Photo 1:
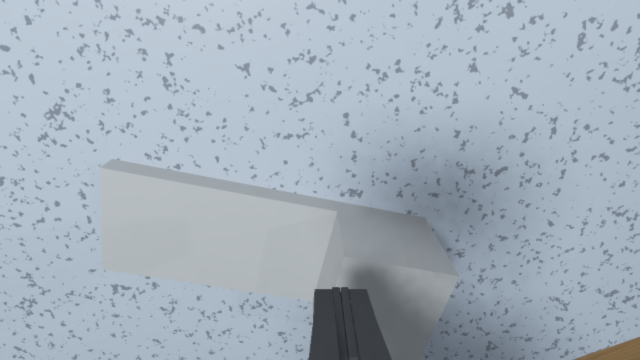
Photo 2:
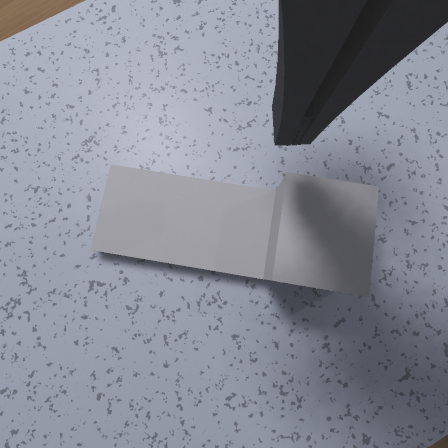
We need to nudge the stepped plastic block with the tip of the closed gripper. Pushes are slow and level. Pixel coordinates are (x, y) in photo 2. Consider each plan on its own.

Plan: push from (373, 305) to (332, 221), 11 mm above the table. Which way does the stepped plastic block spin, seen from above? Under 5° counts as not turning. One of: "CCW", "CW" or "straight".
CCW

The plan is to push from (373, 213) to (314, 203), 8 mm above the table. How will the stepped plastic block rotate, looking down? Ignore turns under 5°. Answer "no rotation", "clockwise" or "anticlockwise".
anticlockwise

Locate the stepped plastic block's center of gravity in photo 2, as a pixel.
(265, 231)
